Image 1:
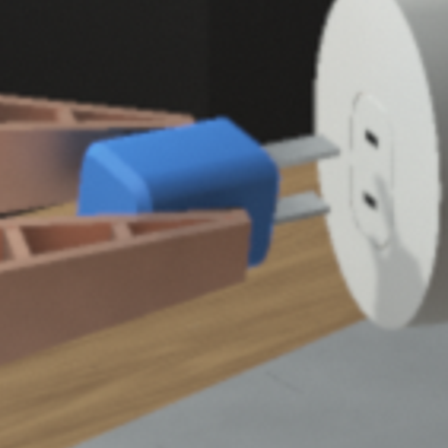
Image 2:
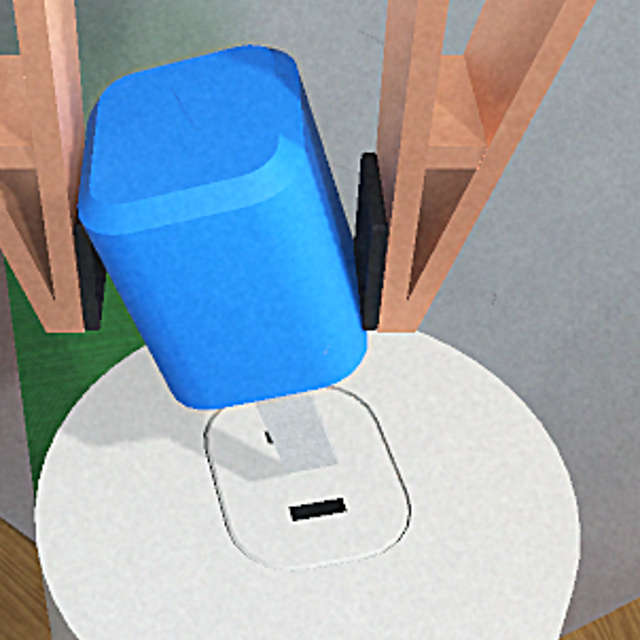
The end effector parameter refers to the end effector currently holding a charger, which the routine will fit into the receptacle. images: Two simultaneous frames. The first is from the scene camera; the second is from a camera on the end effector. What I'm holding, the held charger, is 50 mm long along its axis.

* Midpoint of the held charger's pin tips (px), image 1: (327, 173)
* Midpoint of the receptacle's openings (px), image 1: (371, 170)
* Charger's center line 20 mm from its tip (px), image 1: (242, 191)
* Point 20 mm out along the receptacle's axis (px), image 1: (273, 179)
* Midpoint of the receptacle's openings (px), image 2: (304, 470)
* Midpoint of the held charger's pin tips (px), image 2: (310, 423)
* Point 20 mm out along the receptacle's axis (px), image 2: (310, 361)
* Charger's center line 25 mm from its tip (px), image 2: (254, 290)
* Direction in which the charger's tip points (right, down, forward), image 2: [0.29, 0.69, 0.66]
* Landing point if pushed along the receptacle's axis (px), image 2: (307, 470)
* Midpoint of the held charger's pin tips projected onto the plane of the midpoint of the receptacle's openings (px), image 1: (370, 169)
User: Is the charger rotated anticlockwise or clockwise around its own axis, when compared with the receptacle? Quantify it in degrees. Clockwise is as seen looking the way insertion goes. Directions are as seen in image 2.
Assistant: 13° clockwise
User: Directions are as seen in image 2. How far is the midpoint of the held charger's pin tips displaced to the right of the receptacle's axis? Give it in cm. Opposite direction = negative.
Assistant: 0.04
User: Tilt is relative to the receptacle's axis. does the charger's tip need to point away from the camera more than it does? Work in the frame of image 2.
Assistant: no
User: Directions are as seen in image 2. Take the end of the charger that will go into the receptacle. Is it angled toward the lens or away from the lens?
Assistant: Away from the lens
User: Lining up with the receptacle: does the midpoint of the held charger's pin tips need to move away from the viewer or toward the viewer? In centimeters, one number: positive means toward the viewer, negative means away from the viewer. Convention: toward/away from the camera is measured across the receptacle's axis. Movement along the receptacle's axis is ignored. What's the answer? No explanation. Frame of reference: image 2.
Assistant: 0.00
